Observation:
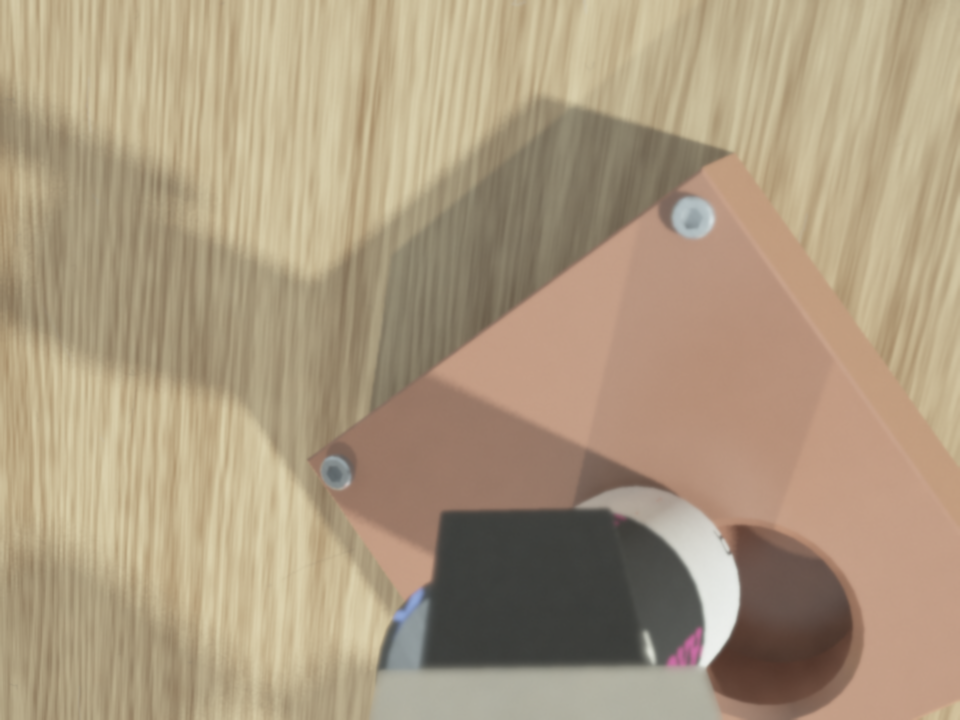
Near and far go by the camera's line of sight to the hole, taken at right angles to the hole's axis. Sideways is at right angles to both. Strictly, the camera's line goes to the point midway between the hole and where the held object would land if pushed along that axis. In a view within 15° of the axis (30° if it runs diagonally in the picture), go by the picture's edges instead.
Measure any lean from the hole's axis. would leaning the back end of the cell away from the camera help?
yes

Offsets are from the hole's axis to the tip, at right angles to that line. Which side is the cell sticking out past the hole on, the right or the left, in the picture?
left

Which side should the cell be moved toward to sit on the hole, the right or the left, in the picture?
right

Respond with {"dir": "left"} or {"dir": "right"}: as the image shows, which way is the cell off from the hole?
{"dir": "left"}

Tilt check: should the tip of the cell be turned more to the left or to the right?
left

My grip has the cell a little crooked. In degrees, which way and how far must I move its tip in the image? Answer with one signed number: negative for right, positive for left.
6°
